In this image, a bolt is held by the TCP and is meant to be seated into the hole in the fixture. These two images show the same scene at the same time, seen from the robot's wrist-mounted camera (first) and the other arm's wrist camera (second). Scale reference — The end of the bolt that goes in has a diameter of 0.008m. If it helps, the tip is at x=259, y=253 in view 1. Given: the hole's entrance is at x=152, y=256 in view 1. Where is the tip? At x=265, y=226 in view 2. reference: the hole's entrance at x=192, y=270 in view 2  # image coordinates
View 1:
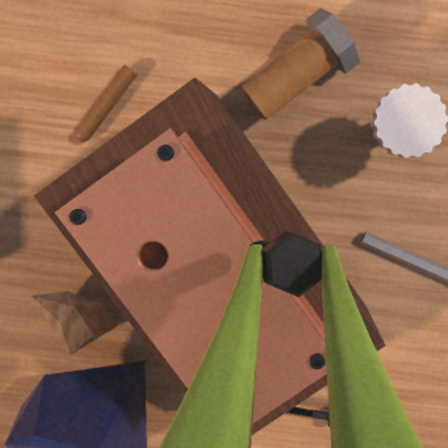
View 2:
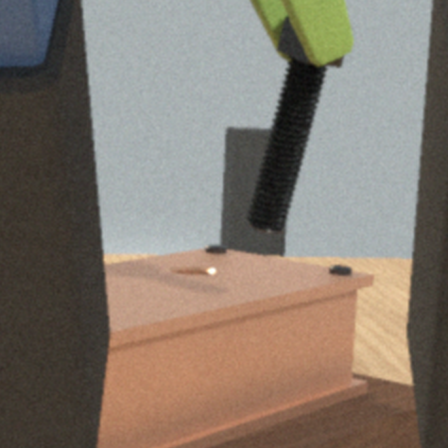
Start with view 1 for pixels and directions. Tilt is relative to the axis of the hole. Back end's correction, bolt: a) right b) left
b

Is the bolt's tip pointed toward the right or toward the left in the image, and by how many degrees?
Toward the left, 14°

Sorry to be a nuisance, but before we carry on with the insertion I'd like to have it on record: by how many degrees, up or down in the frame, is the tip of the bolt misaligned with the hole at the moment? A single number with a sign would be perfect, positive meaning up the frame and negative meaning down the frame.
-7°

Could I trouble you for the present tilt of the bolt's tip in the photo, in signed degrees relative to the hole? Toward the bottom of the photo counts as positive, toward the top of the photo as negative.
+7°

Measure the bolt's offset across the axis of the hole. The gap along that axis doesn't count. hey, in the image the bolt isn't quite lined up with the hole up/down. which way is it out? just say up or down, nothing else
up

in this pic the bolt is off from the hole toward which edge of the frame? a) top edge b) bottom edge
a

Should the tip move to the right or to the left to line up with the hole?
Left

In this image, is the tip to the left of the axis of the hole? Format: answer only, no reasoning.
No
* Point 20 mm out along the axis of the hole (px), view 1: x=134, y=269
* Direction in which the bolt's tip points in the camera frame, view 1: [-0.24, 0.01, 0.97]
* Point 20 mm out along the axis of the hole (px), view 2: x=196, y=180
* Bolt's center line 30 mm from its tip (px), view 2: x=303, y=81
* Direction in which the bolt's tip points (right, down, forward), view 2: [-0.24, 0.92, 0.30]
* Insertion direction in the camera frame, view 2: [-0.05, 0.99, 0.11]
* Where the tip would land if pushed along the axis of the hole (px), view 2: x=260, y=302
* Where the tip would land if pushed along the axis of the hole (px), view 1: x=262, y=245

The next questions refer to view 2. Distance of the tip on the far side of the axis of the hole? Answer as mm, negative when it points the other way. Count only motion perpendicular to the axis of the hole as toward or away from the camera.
-32

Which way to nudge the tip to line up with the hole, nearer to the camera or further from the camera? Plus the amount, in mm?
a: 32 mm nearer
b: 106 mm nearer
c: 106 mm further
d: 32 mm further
d
